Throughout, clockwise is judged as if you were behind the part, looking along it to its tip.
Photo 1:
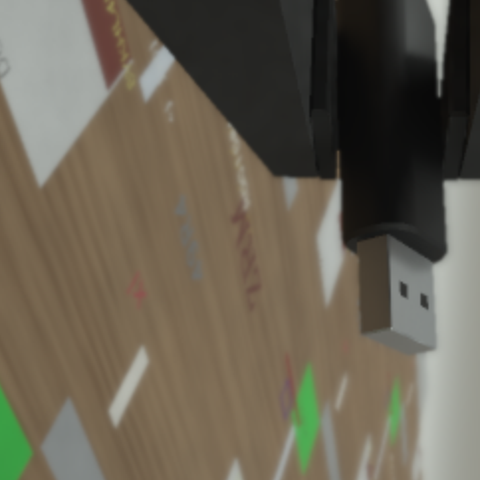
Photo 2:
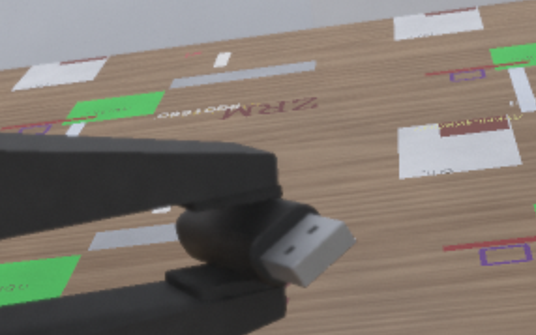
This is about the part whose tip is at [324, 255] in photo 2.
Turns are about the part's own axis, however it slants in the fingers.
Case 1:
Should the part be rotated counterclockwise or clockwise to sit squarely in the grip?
Counterclockwise
